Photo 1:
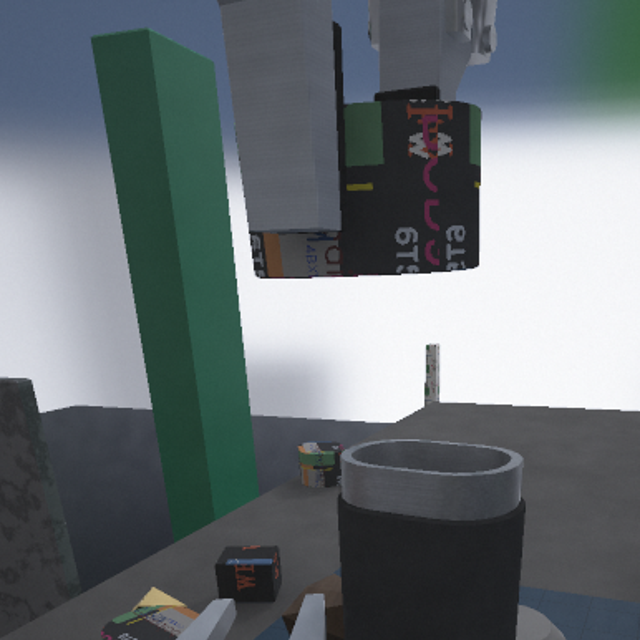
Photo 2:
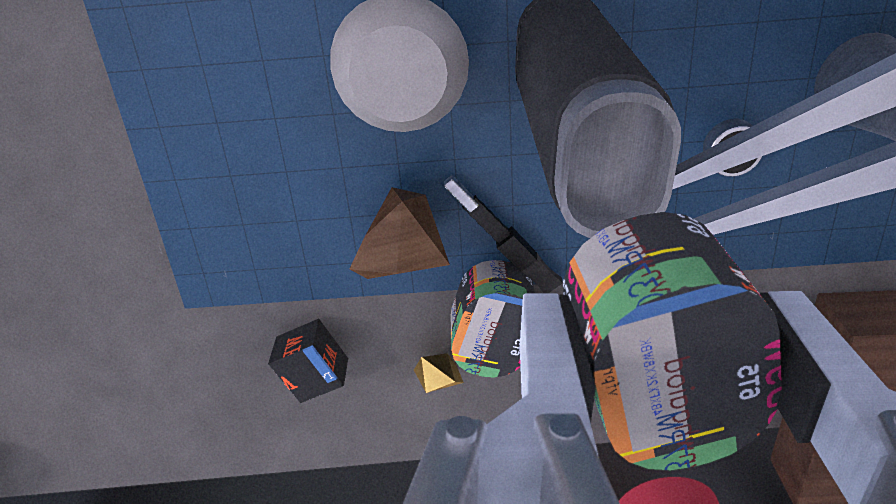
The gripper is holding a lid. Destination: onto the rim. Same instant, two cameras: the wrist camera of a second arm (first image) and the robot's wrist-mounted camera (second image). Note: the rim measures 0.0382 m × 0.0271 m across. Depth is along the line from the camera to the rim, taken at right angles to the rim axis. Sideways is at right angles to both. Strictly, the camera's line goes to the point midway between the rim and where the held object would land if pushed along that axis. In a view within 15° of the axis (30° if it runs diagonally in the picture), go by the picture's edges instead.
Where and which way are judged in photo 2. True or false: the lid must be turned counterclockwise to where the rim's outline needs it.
False

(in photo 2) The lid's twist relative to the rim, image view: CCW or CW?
CCW

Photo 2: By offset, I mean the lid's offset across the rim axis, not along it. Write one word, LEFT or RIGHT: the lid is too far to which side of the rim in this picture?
LEFT

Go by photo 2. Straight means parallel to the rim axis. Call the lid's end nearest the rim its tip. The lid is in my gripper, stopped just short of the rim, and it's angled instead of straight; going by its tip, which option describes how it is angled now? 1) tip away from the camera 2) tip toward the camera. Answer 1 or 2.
2

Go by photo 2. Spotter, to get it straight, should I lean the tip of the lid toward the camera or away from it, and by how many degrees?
Away from the camera, 2°

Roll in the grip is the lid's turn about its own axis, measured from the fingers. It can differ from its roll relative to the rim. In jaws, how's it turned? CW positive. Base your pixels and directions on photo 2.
-16°

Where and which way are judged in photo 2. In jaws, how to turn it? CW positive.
+16°

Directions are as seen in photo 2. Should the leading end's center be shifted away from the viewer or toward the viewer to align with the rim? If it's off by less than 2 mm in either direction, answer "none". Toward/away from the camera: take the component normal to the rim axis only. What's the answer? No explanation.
Toward

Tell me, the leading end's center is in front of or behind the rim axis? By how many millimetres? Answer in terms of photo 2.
Behind, 12.1 mm
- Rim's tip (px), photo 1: (430, 455)
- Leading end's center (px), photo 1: (367, 271)
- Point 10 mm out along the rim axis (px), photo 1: (430, 406)
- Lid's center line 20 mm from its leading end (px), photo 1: (360, 148)
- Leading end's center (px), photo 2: (645, 304)
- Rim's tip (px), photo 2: (618, 170)
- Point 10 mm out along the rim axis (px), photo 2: (628, 189)
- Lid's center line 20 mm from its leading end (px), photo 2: (681, 369)
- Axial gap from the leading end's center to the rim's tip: 34.8 mm
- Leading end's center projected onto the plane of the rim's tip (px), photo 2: (610, 221)
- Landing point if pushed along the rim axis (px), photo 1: (372, 449)
